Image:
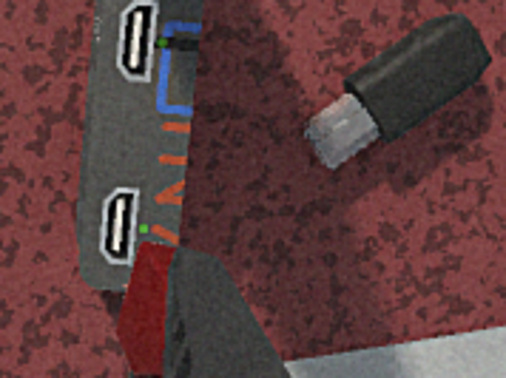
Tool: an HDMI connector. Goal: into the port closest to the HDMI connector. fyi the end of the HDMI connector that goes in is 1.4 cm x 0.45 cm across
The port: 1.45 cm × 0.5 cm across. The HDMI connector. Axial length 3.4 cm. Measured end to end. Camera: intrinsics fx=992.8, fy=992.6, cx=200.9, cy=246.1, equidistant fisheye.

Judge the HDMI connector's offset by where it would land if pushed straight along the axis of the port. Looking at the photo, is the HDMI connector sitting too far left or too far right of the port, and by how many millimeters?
Too far right, 1.7 mm
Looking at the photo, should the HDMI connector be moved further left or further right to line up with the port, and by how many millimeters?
Further left, 1.7 mm
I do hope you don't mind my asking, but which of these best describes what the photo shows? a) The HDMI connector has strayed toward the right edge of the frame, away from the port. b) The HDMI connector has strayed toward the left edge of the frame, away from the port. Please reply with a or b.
a
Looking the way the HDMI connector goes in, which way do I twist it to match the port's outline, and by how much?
Counterclockwise, 10°
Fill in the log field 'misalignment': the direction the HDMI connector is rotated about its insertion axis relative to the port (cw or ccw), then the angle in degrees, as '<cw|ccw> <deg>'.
cw 10
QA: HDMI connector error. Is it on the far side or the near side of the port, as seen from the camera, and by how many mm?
Far side, 2.4 mm
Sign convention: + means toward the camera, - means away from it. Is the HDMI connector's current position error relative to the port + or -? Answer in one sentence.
The error is -.
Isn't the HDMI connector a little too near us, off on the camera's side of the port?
No
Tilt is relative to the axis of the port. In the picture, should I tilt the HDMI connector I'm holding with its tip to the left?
No
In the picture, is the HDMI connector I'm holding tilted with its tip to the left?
Yes
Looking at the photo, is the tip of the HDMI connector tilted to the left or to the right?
To the left.
